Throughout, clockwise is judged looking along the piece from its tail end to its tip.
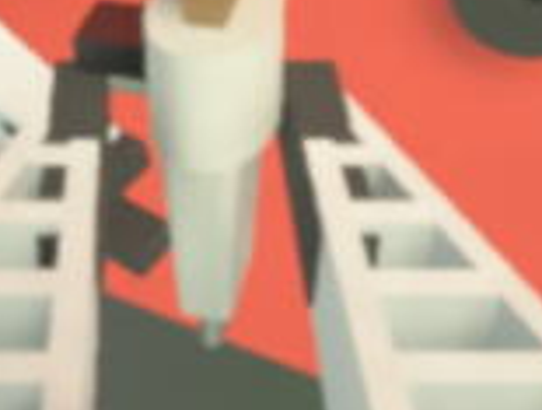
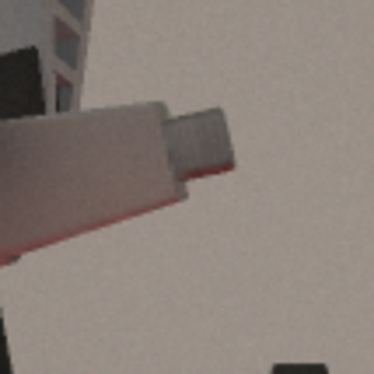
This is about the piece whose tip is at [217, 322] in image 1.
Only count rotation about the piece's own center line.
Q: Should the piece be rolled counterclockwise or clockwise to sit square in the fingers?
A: counterclockwise
